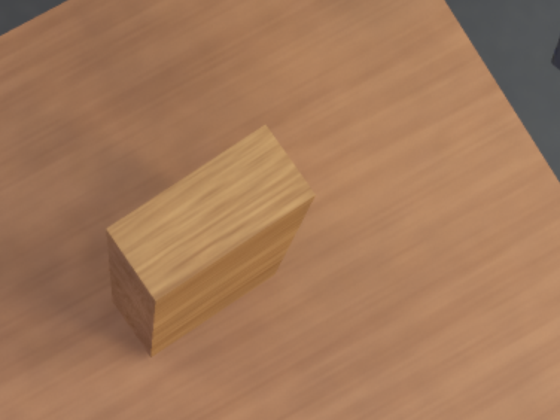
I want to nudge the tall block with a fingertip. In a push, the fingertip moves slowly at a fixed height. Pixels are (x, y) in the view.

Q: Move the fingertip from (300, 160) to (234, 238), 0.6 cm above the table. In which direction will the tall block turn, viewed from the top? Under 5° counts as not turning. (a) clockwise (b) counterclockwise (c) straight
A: c
